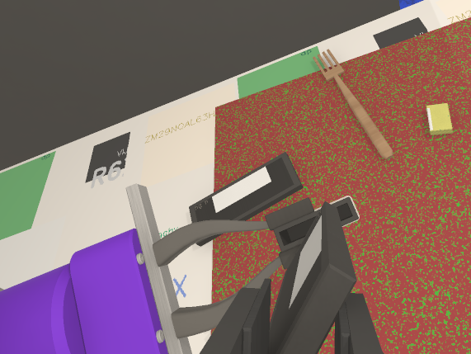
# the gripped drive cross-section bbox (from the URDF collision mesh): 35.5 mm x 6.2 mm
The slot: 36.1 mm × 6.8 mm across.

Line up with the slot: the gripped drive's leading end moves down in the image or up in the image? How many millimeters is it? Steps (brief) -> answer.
Leading end at (311, 239), slot at (315, 224)
Gap along the axis ≈ 13.3 mm
Pushed straight in, it lands at (313, 237)
Its miss has a component of 13.3 px down in the image
Scale that way ≈ 2.2 px/mm
Offset = 13.3 / 2.2 = 6.0 mm
=> Up, 6.0 mm
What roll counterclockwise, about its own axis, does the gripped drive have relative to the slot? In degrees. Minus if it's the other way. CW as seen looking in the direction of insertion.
37
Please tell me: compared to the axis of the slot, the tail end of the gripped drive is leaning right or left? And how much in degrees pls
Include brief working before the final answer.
Leading end at (311, 239)
50 mm back along its center line: (306, 277)
If it were straight, that would be at (297, 252)
The difference has a component of 8.9 px right
At about 3.2 px/mm, that's 8.9 / 3.2 = 2.8 mm
Its tail end leans asin(2.8 / 50) = 3° that way, so its leading end points left
=> Right, 3°
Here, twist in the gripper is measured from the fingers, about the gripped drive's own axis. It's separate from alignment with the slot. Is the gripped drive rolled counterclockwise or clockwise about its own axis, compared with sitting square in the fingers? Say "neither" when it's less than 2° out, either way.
Clockwise
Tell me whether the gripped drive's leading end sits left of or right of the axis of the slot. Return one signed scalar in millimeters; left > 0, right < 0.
1.1
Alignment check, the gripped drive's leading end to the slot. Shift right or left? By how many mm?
Right, 1.1 mm
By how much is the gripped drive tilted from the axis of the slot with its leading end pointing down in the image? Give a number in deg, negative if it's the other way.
-8
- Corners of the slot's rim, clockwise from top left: (278, 232), (347, 202), (353, 216), (283, 246)
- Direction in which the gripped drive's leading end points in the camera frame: [0.06, 0.13, 0.99]
